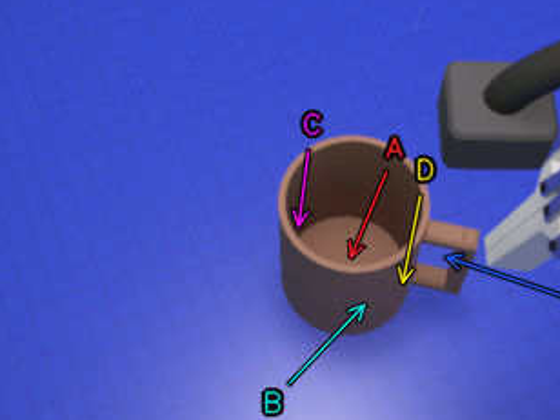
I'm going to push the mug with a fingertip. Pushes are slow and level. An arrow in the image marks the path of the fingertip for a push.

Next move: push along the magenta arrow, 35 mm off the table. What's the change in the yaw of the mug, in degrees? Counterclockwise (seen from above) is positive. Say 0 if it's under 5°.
17
